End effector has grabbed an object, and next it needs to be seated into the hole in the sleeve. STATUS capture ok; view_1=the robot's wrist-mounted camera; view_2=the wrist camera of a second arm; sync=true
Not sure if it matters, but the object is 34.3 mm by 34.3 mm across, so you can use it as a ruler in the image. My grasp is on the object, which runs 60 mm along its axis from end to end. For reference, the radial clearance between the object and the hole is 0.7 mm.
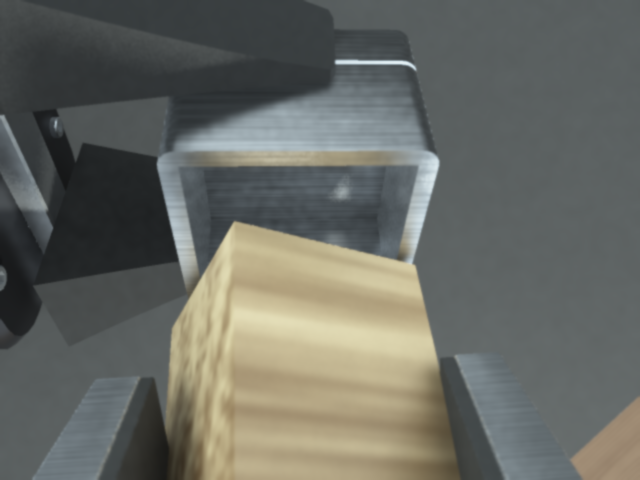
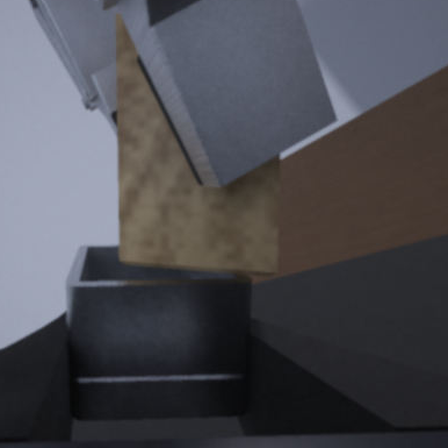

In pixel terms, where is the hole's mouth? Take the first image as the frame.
(298, 241)
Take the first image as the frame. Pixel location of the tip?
(288, 292)
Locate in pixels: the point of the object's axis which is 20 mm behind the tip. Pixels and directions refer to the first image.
(295, 392)
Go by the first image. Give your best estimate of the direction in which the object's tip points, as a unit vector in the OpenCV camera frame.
[-0.09, -0.78, 0.62]
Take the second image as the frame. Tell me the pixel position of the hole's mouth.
(147, 259)
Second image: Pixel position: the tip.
(199, 256)
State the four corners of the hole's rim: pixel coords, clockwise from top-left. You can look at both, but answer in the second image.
(87, 246), (192, 244), (237, 278), (78, 281)
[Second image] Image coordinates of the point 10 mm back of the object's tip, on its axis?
(200, 220)
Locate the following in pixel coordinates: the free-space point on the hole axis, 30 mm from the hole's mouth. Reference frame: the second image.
(147, 151)
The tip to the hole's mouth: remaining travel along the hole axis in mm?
1.0 mm
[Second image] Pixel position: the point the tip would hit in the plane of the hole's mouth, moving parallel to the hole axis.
(199, 259)
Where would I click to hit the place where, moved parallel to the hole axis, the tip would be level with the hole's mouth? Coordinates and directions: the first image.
(288, 288)
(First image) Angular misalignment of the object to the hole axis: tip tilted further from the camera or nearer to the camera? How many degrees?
0.1 deg nearer
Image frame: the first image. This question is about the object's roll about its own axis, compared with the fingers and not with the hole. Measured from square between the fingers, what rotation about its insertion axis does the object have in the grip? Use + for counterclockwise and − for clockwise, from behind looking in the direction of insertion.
-29.3°
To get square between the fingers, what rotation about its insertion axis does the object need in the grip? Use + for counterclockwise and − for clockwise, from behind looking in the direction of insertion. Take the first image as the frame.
29.3°
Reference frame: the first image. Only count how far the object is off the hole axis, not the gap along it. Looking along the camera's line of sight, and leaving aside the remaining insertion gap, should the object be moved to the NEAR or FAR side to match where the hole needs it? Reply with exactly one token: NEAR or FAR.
NEAR
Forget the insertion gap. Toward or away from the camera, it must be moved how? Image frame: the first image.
Toward the camera
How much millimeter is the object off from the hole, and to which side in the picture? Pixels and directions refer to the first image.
2.1 mm to the left
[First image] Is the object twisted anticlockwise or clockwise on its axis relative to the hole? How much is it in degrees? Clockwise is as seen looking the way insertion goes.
24.4 deg clockwise
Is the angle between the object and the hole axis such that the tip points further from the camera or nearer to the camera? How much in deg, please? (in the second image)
2.3 deg nearer
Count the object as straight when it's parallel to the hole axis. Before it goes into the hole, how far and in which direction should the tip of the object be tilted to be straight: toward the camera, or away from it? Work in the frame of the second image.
2.3° away from the camera
